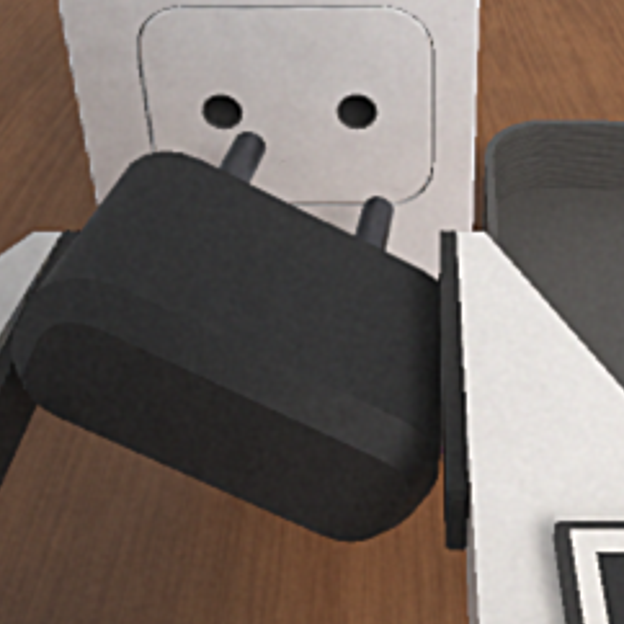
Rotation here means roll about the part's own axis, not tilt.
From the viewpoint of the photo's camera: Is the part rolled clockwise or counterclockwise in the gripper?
clockwise

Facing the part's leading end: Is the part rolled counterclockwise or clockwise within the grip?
counterclockwise

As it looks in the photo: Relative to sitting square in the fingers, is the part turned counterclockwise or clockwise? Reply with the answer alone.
clockwise
